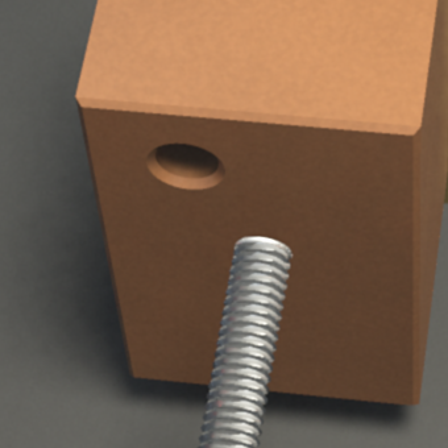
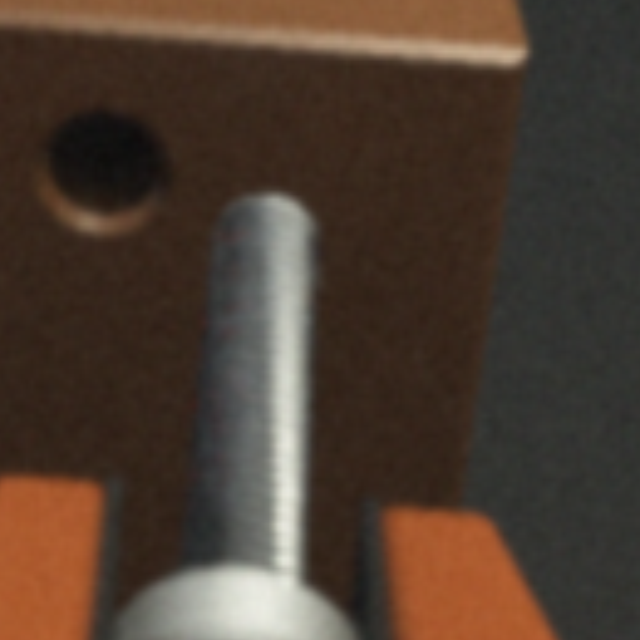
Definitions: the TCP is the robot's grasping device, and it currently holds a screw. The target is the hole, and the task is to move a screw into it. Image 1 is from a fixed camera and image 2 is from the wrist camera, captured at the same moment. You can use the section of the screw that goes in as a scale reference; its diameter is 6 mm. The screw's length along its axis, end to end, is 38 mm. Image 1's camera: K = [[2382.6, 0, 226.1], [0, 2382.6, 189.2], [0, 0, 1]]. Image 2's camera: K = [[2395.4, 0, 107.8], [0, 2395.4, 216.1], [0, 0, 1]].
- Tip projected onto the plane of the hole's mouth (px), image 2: (266, 161)
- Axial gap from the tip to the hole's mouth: 10.1 mm
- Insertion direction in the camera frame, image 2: [0.06, -0.44, 0.90]
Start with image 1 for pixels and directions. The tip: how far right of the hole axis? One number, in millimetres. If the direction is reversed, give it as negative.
9.3
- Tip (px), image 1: (263, 248)
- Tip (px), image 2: (266, 236)
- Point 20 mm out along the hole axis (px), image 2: (80, 331)
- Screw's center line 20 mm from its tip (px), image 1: (230, 435)
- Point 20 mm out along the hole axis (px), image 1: (153, 331)
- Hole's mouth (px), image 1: (185, 166)
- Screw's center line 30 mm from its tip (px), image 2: (238, 609)
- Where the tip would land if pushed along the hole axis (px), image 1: (277, 166)
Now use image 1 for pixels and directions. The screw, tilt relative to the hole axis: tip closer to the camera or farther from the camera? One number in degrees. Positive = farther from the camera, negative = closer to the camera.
-8.8
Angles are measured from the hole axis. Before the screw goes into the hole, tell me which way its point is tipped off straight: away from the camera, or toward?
Toward
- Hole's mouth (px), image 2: (103, 172)
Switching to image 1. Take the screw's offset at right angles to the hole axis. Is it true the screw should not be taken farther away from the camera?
No
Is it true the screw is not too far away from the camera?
Yes
